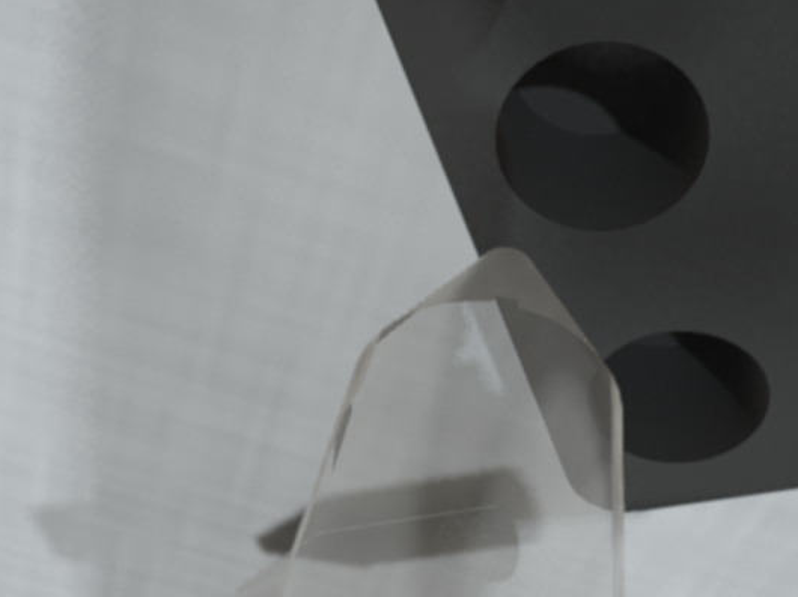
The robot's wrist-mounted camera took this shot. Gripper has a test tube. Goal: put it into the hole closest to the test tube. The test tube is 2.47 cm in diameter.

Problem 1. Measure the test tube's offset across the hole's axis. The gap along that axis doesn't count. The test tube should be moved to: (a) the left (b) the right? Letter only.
b

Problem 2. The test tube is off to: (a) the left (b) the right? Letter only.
a

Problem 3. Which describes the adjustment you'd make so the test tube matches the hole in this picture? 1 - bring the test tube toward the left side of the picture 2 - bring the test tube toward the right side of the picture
2

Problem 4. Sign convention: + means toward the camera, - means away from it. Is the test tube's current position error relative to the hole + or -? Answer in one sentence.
The error is -.
